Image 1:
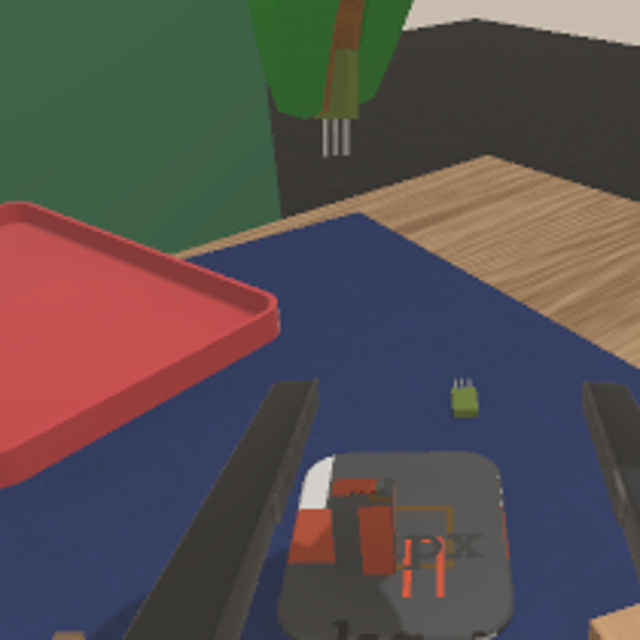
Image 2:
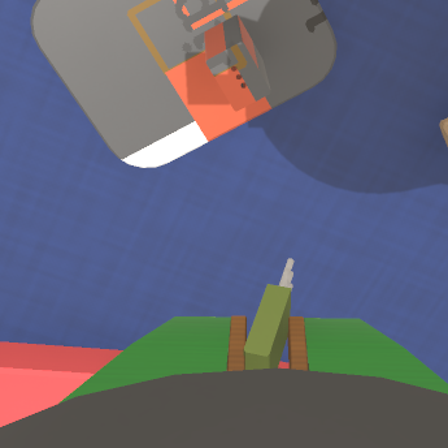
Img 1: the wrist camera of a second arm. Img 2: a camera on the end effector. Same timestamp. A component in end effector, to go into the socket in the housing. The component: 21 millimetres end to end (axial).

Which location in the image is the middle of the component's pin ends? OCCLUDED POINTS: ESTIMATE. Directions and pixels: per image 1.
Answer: (335,156)

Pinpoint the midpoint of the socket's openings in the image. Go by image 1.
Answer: (362,492)

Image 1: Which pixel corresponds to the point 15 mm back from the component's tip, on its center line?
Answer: (335,79)

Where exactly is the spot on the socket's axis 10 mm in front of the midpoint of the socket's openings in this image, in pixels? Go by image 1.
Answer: (360,461)

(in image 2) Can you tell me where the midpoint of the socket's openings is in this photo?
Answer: (238,77)

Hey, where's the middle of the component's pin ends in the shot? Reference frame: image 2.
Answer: (290,273)

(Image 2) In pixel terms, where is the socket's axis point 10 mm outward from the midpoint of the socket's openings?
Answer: (241,91)

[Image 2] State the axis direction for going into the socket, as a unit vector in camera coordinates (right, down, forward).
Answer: [-0.08, -0.47, 0.88]

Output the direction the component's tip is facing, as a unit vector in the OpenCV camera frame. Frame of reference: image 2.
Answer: [0.25, -0.57, 0.78]

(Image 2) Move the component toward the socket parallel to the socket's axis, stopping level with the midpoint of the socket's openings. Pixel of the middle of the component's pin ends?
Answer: (250,70)

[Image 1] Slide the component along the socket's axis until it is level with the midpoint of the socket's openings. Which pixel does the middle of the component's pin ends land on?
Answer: (361,501)

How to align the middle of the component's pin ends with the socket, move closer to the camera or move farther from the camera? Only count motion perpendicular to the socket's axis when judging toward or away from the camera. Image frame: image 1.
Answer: farther

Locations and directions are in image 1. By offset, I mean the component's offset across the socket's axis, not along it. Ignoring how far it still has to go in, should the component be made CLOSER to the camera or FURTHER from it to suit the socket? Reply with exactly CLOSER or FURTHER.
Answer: FURTHER

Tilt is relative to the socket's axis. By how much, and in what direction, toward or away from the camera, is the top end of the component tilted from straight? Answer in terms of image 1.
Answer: 20.5° away from the camera

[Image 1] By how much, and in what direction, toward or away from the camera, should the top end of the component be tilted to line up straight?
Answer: 20.5° toward the camera

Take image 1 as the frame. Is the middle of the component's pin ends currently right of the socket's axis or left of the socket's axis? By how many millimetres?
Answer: 0.3 mm left

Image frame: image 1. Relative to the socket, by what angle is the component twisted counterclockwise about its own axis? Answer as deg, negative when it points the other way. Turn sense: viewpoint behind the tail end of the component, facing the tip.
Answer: -28.8

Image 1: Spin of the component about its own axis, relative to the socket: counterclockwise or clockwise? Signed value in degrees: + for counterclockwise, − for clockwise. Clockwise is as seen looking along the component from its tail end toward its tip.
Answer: -28.8

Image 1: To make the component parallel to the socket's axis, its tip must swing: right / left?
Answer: right

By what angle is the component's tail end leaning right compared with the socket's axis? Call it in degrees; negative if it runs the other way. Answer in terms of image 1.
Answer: 4.2

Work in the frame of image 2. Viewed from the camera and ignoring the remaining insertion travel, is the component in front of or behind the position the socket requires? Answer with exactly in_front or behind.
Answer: in_front
